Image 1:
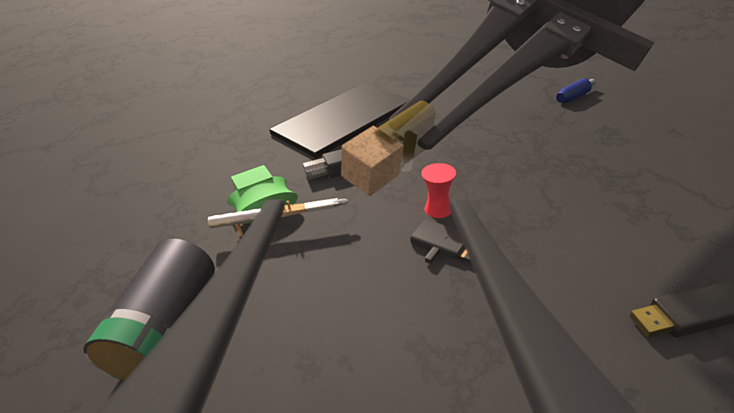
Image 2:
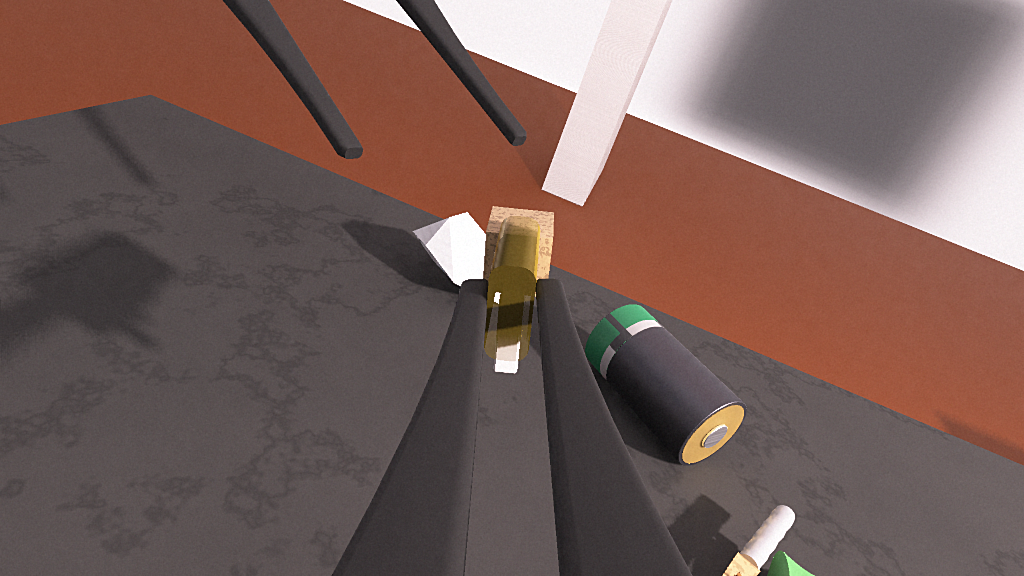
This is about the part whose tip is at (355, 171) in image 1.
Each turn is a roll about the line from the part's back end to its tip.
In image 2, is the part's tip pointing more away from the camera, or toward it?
away

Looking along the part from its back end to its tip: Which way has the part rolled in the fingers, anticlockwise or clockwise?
clockwise
